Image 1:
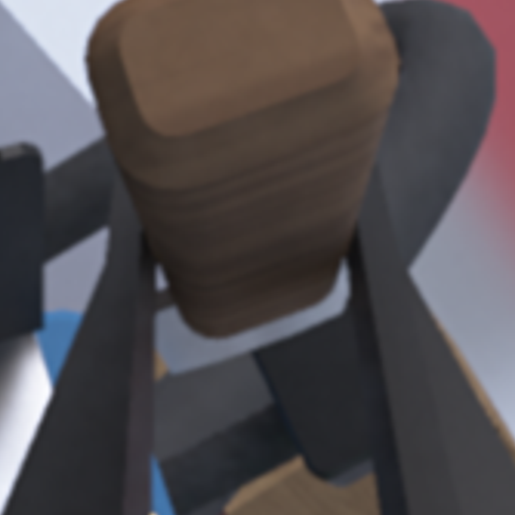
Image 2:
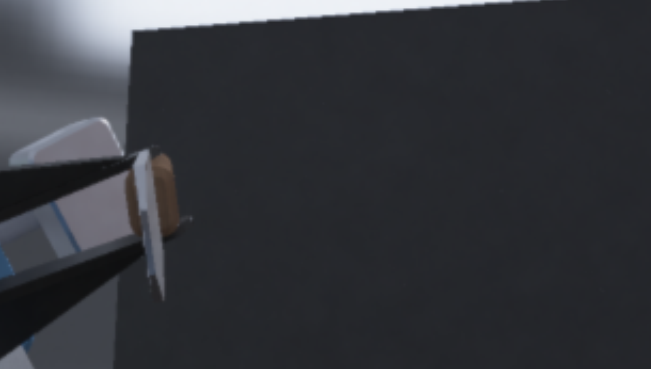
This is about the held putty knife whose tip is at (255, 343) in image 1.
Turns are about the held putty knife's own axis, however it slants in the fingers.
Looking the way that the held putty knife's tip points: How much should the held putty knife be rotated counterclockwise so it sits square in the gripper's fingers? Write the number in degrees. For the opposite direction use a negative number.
-17
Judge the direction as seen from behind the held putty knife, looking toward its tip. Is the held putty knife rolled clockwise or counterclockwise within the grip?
Counterclockwise
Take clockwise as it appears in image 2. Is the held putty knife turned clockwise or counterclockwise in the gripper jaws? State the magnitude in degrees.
17° clockwise
